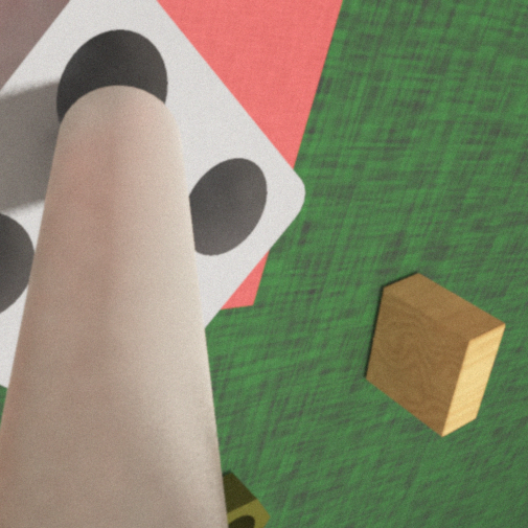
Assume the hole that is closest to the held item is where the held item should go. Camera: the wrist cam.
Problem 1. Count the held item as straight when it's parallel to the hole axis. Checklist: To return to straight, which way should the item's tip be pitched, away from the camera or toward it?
The tip should be pitched 24° toward the camera.
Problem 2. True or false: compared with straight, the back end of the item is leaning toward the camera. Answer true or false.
true
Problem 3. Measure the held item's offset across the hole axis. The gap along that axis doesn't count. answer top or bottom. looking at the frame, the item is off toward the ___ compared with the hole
bottom
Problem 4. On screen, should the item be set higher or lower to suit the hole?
higher
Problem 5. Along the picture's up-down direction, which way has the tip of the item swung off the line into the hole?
Upward
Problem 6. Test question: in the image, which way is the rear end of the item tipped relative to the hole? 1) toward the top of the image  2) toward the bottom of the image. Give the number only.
2
